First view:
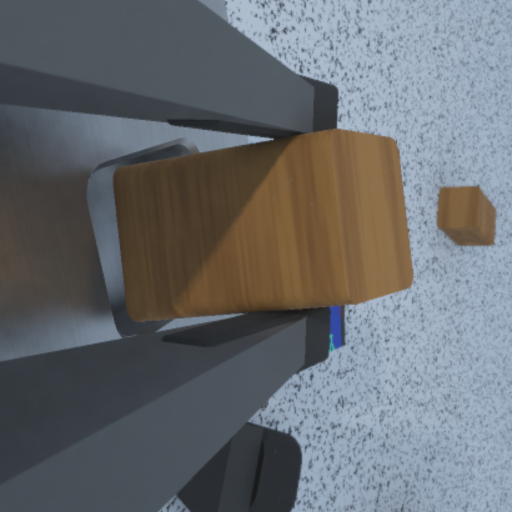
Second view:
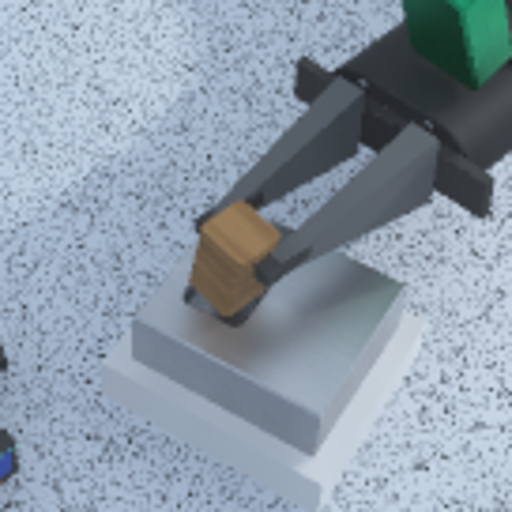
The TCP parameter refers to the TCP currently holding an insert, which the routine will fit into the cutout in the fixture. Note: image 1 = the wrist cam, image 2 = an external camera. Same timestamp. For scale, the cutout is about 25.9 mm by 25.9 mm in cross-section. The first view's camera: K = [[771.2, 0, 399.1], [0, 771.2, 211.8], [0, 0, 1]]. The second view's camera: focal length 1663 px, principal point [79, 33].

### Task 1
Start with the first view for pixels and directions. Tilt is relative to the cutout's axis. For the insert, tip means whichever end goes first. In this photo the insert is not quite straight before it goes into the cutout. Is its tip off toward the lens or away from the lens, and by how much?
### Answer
Away from the lens, 2°

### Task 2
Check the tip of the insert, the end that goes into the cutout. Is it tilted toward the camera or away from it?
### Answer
Away from it

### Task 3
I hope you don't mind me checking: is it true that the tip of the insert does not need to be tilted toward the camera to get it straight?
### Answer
No

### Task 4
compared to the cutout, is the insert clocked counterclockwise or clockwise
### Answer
clockwise

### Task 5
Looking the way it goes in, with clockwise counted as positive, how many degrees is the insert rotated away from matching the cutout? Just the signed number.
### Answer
+15

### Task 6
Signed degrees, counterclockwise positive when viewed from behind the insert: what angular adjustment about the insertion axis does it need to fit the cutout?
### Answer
+15

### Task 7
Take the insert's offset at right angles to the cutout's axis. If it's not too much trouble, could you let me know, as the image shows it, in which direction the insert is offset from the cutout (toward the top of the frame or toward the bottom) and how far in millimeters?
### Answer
Toward the bottom of the frame, 0.8 mm

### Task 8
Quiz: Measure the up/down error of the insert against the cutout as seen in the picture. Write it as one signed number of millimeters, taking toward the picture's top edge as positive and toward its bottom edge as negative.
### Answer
-0.8 mm

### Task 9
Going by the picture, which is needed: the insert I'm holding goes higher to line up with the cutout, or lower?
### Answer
higher

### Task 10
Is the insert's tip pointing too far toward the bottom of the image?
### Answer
Yes

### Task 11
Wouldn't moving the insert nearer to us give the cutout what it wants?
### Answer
No

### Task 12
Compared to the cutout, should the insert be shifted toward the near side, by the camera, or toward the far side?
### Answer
Toward the far side, 1.0 mm.

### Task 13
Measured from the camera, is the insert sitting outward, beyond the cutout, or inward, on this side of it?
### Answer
Inward
